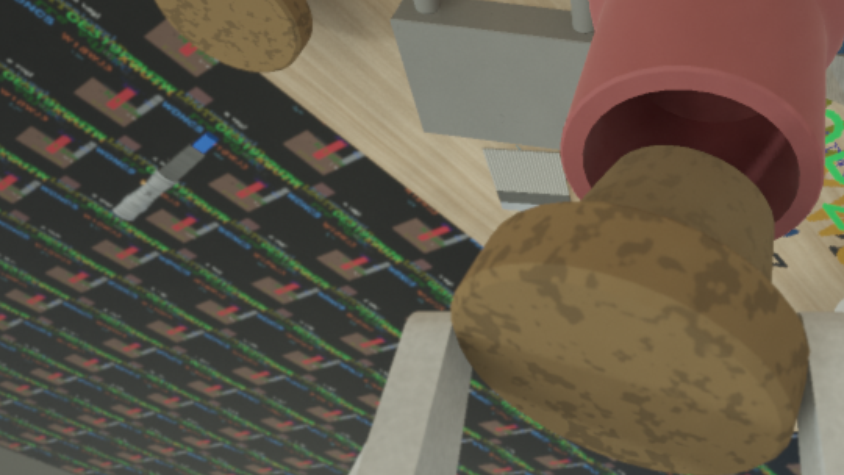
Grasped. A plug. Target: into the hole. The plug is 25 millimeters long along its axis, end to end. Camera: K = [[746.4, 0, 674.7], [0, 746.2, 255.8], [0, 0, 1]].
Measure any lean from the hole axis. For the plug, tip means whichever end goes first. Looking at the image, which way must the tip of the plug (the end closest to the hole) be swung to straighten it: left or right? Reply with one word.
left
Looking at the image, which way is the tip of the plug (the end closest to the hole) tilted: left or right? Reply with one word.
right
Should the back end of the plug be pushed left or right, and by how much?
Right, 10°
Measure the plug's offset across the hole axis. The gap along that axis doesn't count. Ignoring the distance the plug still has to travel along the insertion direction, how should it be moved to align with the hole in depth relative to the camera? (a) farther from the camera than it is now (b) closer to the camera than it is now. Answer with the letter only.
b
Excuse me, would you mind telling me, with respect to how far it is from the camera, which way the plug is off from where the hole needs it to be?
Too far from the camera
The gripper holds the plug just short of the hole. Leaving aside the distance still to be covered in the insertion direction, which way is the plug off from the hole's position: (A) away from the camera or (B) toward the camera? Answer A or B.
A
